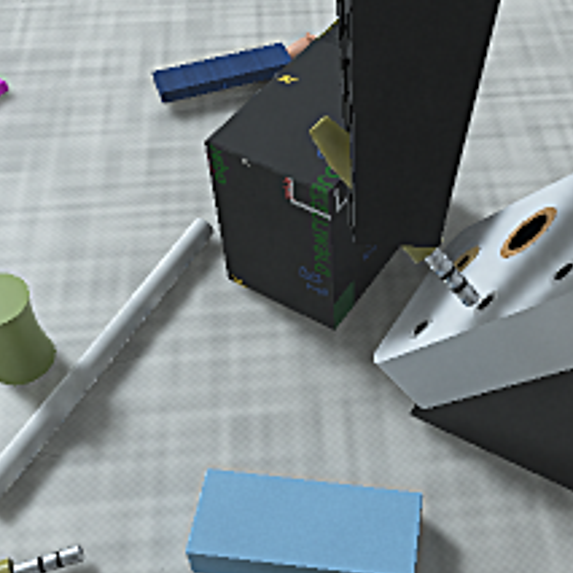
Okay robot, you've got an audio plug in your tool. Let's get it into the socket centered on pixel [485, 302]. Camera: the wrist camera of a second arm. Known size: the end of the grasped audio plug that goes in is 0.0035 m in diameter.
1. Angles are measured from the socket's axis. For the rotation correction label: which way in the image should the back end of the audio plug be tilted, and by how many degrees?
Left, 2°

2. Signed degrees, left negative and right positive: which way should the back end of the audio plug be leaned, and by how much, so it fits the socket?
-2°

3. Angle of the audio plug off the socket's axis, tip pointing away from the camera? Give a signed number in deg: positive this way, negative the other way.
0

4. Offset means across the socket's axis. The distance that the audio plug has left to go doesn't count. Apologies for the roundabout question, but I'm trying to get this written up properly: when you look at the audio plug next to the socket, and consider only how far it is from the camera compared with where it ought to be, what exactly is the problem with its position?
It's too close to the camera

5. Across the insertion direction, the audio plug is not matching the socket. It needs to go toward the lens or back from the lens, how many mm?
Back from the lens, 10.1 mm.
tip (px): (474, 302)
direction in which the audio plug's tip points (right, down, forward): [0.65, 0.72, 0.26]

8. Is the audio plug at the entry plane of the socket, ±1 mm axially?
no
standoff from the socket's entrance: 5.2 mm
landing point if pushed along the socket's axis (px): (491, 320)
